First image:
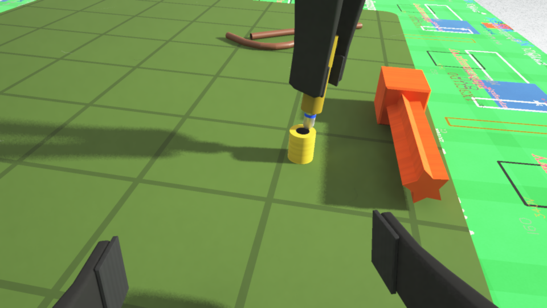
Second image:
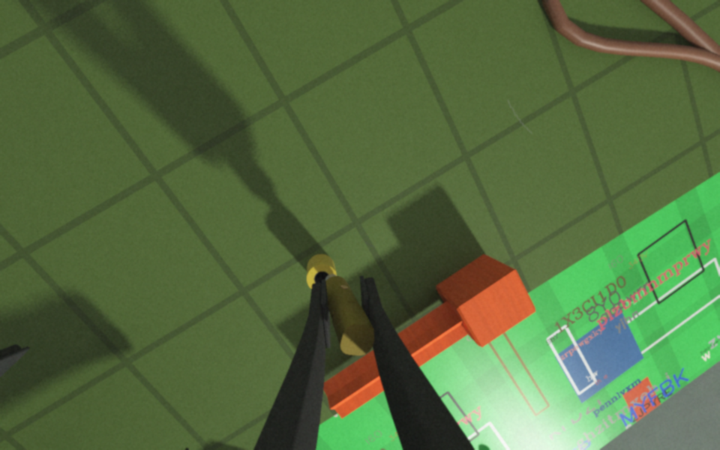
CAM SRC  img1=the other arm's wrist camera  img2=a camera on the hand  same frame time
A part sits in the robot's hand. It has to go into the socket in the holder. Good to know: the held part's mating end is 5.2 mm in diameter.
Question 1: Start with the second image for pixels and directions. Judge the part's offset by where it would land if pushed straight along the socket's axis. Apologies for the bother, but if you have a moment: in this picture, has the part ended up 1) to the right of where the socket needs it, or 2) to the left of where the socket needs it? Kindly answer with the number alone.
1
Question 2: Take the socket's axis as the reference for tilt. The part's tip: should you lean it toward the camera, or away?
away
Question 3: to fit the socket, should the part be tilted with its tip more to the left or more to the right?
right
